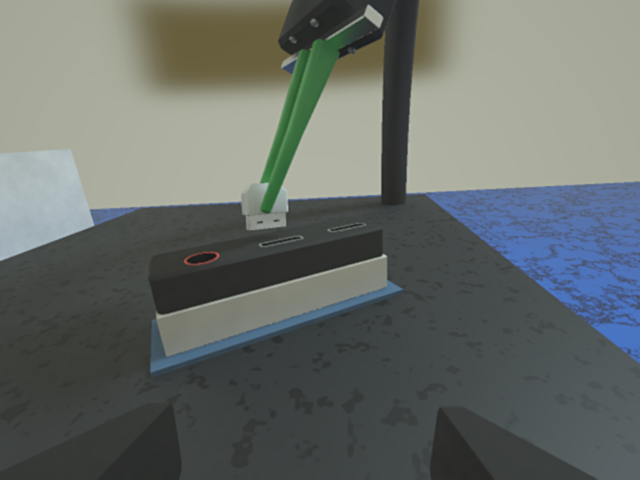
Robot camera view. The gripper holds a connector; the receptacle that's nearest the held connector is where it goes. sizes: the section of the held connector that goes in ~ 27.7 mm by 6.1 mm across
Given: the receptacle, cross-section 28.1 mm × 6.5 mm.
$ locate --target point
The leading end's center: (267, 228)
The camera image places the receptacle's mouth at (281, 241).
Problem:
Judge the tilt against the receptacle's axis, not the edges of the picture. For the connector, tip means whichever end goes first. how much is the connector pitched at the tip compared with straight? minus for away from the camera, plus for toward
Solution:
+8.6°

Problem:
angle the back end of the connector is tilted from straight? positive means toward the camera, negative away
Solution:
-8.6°
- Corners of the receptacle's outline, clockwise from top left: (260, 244), (298, 236), (302, 238), (263, 246)
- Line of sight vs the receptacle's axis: 71.7°

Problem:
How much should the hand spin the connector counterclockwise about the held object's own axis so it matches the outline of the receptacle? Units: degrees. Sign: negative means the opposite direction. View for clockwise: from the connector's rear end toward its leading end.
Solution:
-7.2

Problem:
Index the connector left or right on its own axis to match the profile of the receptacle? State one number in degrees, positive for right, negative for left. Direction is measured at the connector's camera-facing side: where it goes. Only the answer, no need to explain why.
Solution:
-7.2
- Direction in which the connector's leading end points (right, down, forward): [0.04, 0.98, 0.17]
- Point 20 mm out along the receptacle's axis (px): (278, 212)
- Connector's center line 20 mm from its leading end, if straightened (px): (263, 199)
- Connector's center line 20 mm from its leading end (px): (264, 199)

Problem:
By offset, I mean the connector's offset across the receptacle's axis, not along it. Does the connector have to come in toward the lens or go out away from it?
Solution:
in

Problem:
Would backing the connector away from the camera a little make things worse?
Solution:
Yes

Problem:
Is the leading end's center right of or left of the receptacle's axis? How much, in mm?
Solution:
8.8 mm left

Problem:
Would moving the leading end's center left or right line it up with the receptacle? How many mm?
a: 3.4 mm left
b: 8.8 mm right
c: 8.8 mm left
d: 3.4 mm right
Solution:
b

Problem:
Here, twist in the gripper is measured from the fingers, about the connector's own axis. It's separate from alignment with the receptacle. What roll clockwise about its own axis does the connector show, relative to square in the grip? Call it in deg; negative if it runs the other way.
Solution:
-6.8
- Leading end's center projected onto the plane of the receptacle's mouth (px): (268, 238)
